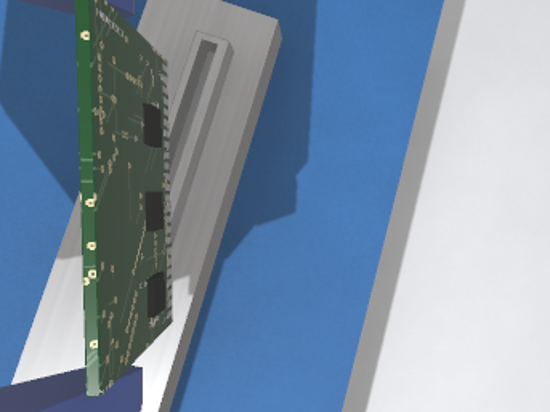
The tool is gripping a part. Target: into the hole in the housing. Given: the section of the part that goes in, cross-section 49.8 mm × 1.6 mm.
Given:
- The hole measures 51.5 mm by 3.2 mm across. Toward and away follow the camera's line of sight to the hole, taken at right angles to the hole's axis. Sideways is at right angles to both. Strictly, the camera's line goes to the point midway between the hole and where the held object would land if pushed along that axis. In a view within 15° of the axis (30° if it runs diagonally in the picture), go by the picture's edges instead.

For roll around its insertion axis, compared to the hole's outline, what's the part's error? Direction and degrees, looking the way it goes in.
Counterclockwise 15°
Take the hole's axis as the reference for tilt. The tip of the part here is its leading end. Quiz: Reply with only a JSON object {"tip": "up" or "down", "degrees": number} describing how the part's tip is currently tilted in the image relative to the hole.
{"tip": "up", "degrees": 5}
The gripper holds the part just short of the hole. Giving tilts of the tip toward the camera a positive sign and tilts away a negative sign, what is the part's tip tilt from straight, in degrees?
-7°
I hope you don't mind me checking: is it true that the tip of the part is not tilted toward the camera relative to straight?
Yes
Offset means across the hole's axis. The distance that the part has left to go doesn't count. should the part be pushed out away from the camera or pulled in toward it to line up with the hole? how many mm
pushed out away from the camera, 4 mm
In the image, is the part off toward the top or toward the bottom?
Bottom
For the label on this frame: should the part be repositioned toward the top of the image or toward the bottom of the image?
Top
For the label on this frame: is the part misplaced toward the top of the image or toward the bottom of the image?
Bottom
